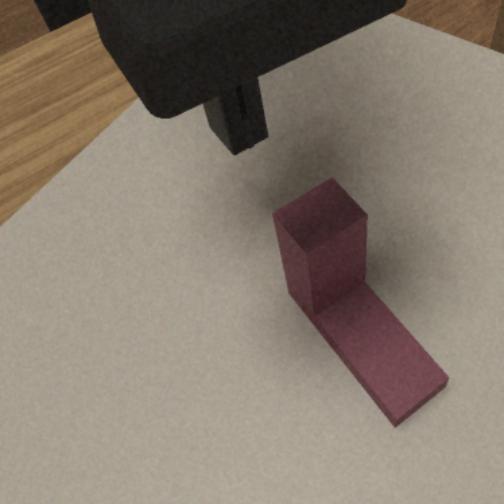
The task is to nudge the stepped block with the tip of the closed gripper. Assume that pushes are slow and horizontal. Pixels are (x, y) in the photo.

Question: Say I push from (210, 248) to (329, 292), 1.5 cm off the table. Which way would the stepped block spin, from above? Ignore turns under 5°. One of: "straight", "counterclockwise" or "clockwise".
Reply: straight
